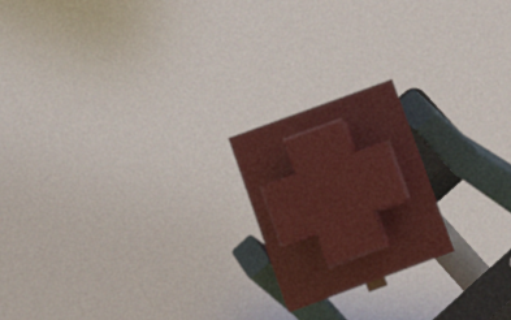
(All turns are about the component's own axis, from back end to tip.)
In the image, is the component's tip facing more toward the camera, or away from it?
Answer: Toward
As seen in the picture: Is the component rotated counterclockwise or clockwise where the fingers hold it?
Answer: Clockwise
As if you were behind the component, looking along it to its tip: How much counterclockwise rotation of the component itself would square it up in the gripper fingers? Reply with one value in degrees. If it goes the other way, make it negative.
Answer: -22
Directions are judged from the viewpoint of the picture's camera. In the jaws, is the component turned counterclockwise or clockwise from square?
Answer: Clockwise
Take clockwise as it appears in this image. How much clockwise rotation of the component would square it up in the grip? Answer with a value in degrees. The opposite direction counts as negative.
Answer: -22
